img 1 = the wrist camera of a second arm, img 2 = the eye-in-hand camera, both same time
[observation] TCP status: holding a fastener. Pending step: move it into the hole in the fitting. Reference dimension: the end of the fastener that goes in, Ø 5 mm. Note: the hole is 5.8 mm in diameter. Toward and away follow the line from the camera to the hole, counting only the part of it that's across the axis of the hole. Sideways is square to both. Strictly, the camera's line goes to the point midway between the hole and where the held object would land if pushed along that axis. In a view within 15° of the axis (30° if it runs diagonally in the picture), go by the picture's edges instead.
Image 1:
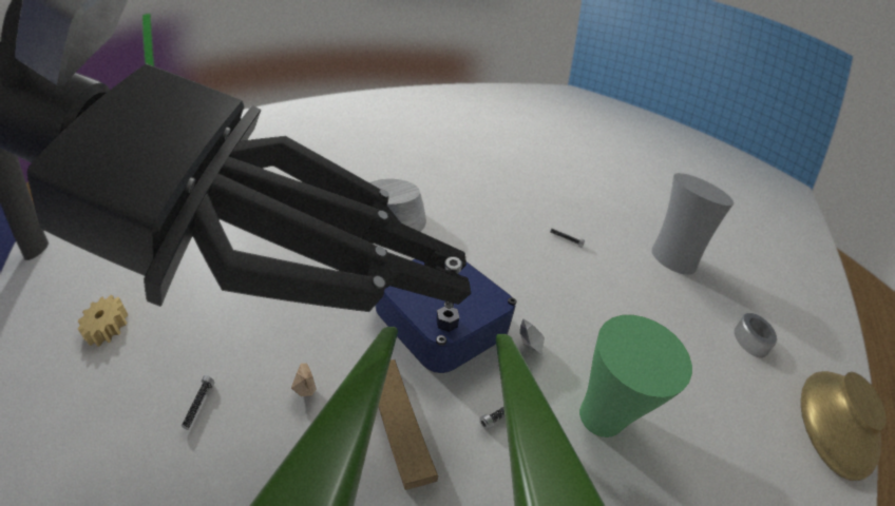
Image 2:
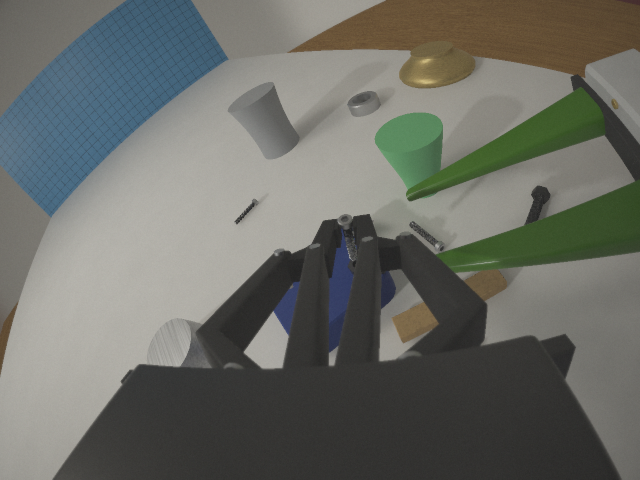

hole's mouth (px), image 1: [448, 313]
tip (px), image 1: [449, 305]
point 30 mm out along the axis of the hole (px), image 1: [453, 269]
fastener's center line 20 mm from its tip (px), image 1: [451, 281]
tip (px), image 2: [353, 257]
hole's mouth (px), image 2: [357, 263]
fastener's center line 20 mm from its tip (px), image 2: [348, 236]
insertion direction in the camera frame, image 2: [0.41, 0.62, 0.67]
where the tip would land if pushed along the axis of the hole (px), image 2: [357, 263]
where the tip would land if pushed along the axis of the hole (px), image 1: [447, 314]
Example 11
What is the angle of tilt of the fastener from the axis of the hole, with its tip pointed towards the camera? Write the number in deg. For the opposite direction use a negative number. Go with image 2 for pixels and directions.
-8
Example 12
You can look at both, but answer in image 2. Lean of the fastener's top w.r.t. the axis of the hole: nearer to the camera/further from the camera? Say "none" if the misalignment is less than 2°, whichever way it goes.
nearer
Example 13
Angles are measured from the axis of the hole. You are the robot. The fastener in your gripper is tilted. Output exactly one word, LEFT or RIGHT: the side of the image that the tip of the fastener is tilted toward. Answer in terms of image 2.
LEFT
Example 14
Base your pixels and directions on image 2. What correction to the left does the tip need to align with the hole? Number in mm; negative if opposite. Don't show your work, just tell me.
0.2
